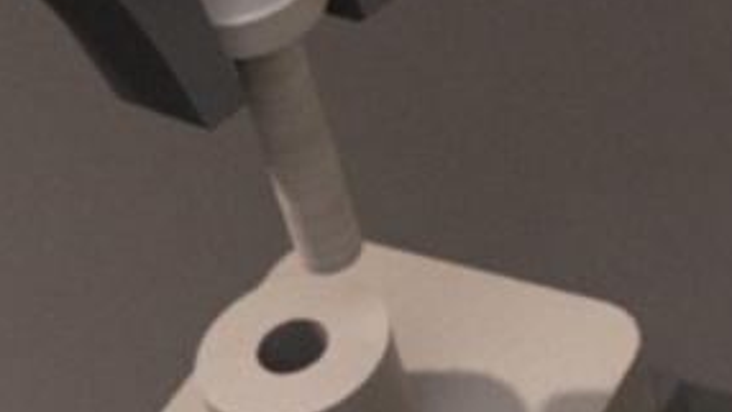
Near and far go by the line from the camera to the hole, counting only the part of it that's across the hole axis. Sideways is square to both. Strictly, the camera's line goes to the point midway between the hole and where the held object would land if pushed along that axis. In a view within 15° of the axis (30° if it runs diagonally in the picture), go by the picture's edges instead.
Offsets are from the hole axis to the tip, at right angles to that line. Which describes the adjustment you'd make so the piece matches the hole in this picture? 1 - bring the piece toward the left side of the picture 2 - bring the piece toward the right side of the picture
1

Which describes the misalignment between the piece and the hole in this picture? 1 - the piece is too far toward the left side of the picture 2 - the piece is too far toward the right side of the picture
2

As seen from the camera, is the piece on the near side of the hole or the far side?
far

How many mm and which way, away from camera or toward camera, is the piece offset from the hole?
0.9 mm away from the camera.

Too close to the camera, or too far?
Too far.
